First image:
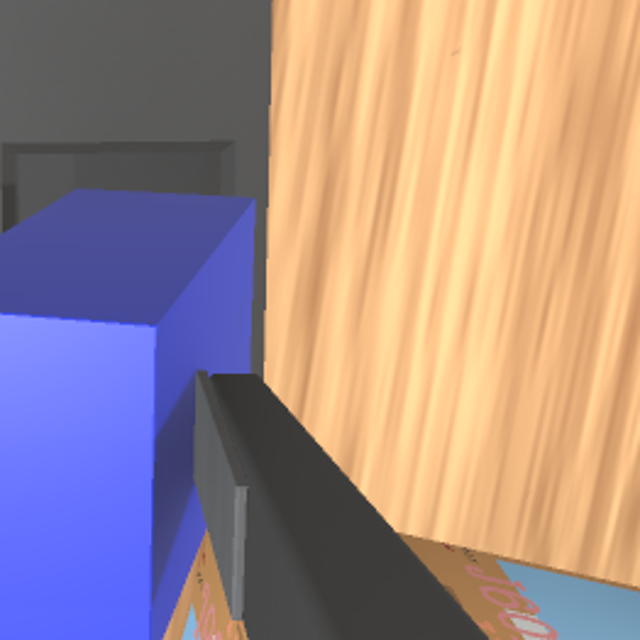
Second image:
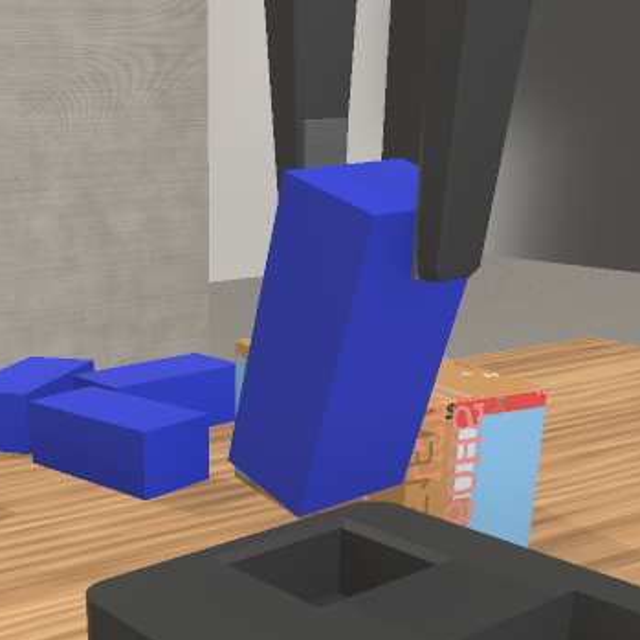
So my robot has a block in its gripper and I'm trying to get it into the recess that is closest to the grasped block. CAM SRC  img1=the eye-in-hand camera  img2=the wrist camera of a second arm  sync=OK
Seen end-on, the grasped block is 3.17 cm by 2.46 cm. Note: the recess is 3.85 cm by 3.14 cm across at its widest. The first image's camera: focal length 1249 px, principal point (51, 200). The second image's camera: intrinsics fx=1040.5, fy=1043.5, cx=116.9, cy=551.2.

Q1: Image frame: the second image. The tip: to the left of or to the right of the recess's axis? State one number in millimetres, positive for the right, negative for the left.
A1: -5

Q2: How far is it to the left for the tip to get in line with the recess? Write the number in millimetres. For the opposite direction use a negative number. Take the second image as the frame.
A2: -5

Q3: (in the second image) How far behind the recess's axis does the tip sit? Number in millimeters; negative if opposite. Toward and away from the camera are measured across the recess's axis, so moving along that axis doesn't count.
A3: 3

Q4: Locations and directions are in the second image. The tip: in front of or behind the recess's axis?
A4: Behind

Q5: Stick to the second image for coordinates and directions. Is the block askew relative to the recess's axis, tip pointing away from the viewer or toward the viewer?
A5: Away

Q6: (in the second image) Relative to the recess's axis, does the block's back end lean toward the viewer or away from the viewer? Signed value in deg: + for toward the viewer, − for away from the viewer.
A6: 12.8

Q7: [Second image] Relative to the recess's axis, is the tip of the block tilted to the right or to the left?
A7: Left

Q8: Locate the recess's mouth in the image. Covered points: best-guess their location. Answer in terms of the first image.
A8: (118, 278)

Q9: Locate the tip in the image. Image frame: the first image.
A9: (162, 305)

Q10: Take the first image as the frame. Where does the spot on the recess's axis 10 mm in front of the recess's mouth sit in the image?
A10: (122, 296)

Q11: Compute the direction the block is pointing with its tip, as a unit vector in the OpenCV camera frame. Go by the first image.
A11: [0.28, -0.17, 0.94]

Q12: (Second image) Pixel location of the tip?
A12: (315, 472)

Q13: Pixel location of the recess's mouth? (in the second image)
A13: (331, 557)

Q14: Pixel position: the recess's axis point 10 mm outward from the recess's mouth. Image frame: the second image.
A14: (333, 517)

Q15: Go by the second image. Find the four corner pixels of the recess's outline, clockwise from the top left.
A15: (223, 557), (341, 520), (441, 557), (319, 602)

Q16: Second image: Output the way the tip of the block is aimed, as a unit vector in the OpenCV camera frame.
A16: [-0.10, 0.80, 0.60]

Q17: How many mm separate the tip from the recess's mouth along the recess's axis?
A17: 20 mm

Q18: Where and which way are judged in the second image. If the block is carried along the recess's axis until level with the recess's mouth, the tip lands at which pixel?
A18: (311, 552)

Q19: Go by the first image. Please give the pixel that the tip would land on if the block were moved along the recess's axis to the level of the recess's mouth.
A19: (151, 269)

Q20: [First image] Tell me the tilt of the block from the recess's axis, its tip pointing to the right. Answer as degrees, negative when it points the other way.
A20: 15.5

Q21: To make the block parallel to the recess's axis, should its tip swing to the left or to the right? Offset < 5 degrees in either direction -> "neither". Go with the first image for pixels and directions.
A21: Left
